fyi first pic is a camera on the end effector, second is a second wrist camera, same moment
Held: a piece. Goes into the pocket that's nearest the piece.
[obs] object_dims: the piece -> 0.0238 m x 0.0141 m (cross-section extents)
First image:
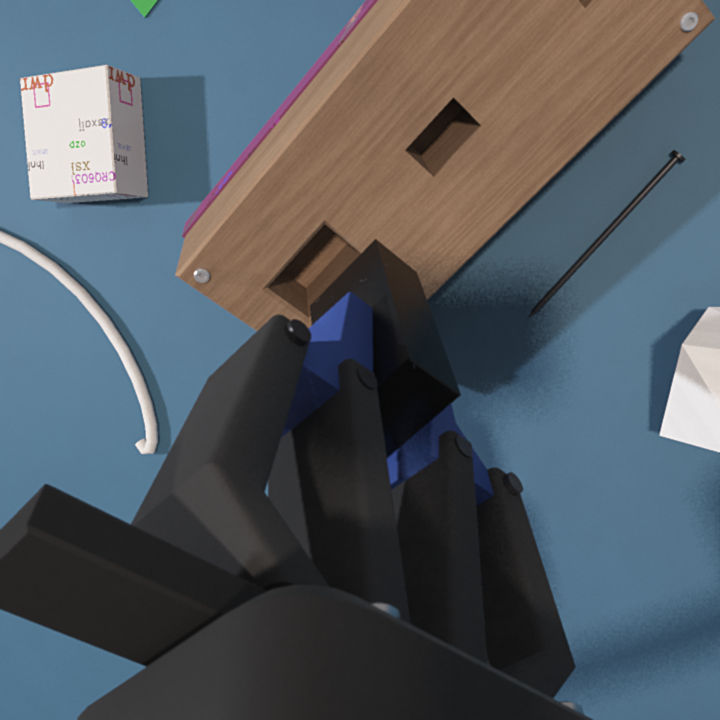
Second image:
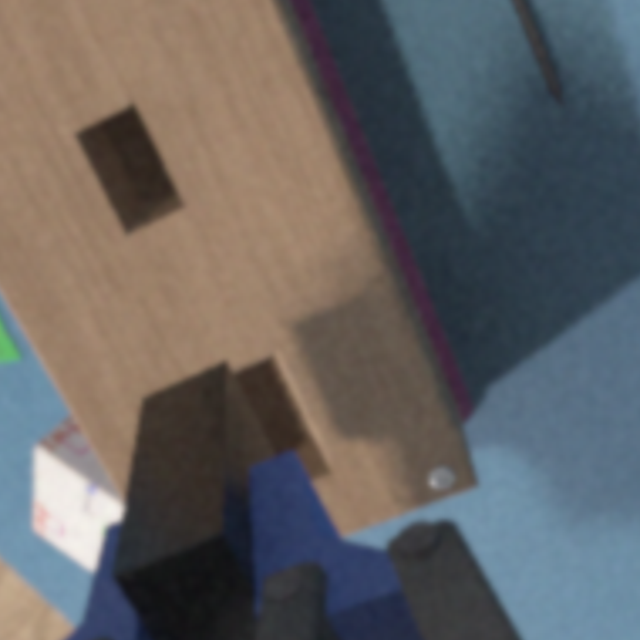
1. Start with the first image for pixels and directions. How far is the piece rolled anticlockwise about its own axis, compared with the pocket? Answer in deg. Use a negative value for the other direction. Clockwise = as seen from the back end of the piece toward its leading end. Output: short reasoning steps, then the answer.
Across its leading end, its midline runs from (330, 320) to (396, 255)
Matched to the pocket, that would run from (330, 320) to (396, 255)
So it's rolled about 0°
Answer: 0

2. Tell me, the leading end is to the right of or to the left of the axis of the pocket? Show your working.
Leading end at (362, 288), pocket at (316, 274)
Gap along the axis ≈ 31.0 mm
Pushed straight in, it lands at (350, 239)
Its miss has a component of 39.9 px to the right
Scale that way ≈ 3.49 px/mm
Offset = 39.9 / 3.49 = 11.4 mm
Answer: right

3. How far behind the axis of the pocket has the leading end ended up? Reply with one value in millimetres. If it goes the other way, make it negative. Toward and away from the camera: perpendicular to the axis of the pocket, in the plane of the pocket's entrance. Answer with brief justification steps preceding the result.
The first image: leading end at (362, 288), pocket at (316, 274)
The second image: leading end at (219, 442), pocket at (263, 434)
Let g be the gap along the axis, d the offset away from the first image's camera, and s the offset to the right in the first image
s ≈ 11.4 mm
In the first image it looks 4.8 mm out along the axis: 0.44 g + 0.9 d - 0.06 s = 4.8
In the second image it looks -6.7 mm across the axis (right is positive): 0.98 d + 0.19 s = -6.7
Solving: g = 31.0 mm, d = -9.0 mm
Answer: -9.0

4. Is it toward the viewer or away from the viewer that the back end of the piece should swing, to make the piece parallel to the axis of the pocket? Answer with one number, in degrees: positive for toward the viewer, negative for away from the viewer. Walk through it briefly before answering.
If it were straight, the piece would be seen about 28° from end-on
It's seen about 31° from end-on
Its back end leans 31 - 28 = 3° away from the viewer, so its leading end points toward the viewer
Answer: 3
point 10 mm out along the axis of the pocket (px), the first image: (318, 290)
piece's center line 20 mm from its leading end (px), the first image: (372, 333)
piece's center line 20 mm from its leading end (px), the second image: (216, 508)
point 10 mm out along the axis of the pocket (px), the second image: (261, 459)
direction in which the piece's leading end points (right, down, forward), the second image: [0.02, -0.53, 0.85]
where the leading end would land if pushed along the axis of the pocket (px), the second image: (230, 365)
